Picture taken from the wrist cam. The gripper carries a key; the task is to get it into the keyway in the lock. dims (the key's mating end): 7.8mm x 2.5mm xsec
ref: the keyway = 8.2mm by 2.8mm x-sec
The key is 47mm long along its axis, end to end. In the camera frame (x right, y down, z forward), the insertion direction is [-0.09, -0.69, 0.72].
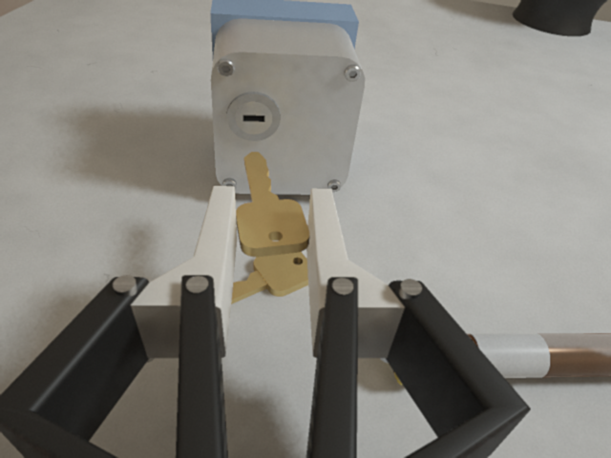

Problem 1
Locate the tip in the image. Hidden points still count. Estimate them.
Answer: (254, 154)
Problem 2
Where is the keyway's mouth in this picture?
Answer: (253, 118)
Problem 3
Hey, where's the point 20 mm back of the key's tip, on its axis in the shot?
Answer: (263, 189)
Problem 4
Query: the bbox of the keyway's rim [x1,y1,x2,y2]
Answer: [242, 114, 264, 121]
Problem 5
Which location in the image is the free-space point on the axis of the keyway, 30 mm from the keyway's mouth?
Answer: (254, 165)
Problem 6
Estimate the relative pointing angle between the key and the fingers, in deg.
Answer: 10°
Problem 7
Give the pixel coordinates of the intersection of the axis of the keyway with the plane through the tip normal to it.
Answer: (254, 151)
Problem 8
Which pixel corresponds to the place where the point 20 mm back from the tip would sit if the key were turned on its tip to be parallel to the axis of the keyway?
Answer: (255, 191)
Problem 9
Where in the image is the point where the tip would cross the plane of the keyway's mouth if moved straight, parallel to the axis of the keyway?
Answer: (253, 121)
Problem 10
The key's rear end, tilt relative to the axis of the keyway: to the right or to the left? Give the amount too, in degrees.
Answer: Right, 7°
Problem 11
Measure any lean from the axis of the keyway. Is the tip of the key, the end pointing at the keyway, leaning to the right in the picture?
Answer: No
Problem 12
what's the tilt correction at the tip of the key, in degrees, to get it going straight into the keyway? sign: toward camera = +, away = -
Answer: +2°
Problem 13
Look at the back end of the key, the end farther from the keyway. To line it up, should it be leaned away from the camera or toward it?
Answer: Away
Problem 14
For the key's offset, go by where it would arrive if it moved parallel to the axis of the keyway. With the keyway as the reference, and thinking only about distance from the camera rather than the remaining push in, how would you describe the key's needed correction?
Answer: Closer to the camera
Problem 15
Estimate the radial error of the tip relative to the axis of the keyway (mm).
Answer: 1.3 mm
